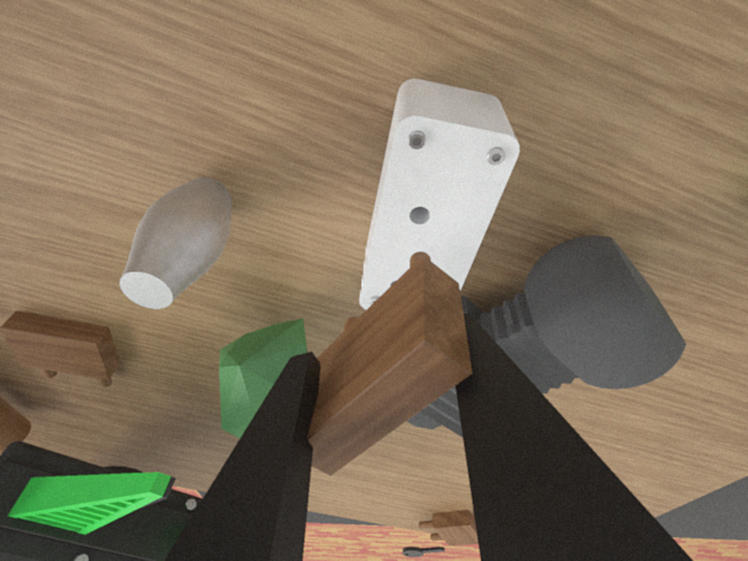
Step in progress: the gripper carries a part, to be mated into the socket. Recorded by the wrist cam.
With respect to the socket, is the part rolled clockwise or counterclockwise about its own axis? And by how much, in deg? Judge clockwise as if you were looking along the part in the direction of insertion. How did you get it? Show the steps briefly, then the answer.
Across its leading end, its midline runs from (378, 287) to (393, 298)
Matched to the socket, that would run from (376, 290) to (395, 294)
So it's rolled about 28° clockwise
Final answer: Clockwise, 28 degrees

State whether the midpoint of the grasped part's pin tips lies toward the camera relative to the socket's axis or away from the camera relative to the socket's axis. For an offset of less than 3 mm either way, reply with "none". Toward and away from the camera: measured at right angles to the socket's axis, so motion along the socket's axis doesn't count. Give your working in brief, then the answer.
Leading end at (385, 292), socket at (408, 253)
Gap along the axis ≈ 16.8 mm
Pushed straight in, it lands at (388, 254)
Its miss has a component of 0.9 px away from the camera
Scale that way ≈ 2.64 px/mm
Offset = 0.9 / 2.64 = 0.3 mm
Final answer: none

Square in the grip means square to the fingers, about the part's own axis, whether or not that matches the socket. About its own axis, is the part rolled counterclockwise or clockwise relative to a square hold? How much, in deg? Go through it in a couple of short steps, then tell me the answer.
Across its leading end, its midline runs from (378, 287) to (393, 298)
Square in the fingers, that would run from (382, 285) to (389, 300)
So it's rolled about 30° counterclockwise
Final answer: Counterclockwise, 30 degrees

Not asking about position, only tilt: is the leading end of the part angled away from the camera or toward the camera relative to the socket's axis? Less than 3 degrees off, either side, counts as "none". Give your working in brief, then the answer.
If it were straight, the part would be seen about 44° from end-on
It's seen about 34° from end-on
Its tail end leans 44 - 34 = 10° toward the camera, so its leading end points away from the camera
Final answer: Away
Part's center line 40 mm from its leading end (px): (372, 409)
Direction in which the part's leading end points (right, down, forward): [0.08, -0.53, 0.84]
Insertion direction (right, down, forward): [0.05, -0.67, 0.74]
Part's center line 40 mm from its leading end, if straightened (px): (377, 430)
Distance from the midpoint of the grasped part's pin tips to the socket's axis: 6.0 mm
